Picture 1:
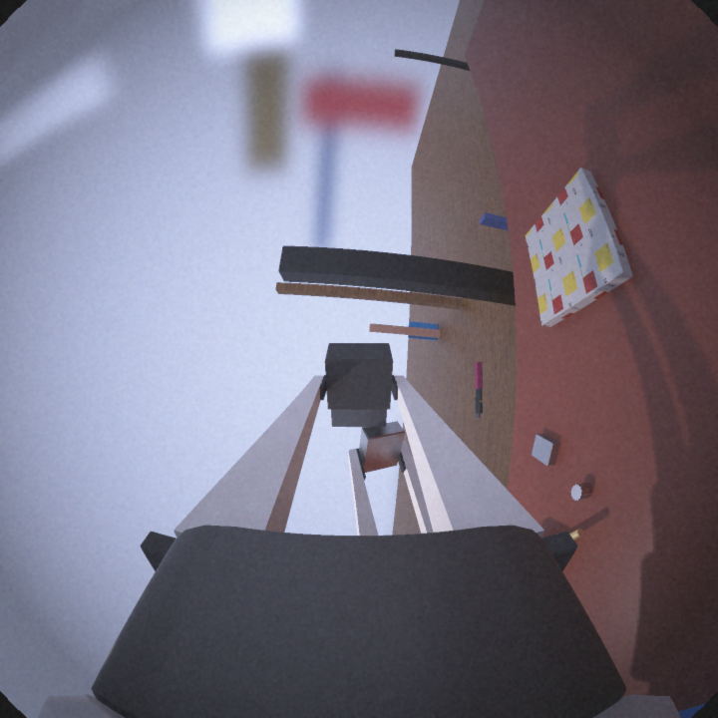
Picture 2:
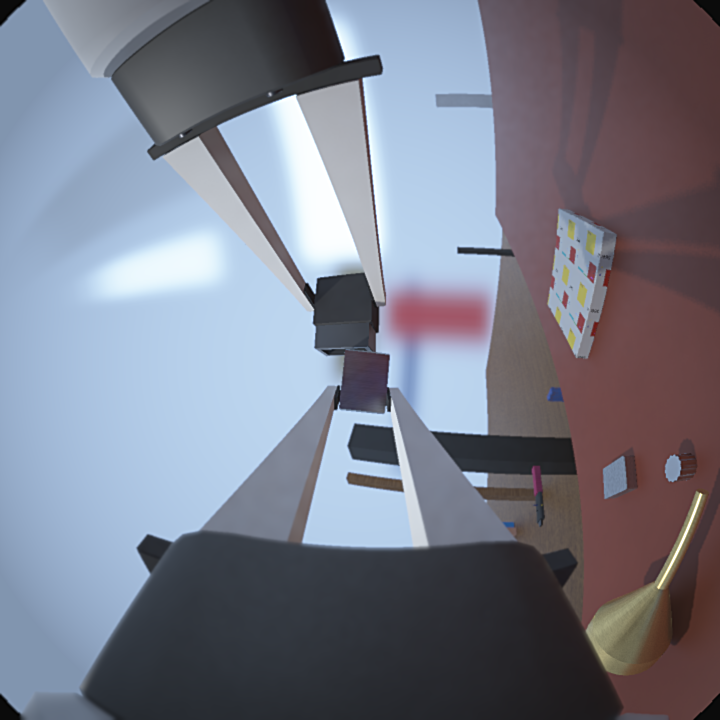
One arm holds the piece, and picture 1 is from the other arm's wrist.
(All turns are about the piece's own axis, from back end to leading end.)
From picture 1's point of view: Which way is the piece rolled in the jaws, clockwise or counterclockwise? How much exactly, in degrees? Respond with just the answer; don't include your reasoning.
counterclockwise, 4.6°

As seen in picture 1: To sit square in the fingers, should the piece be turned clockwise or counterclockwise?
clockwise
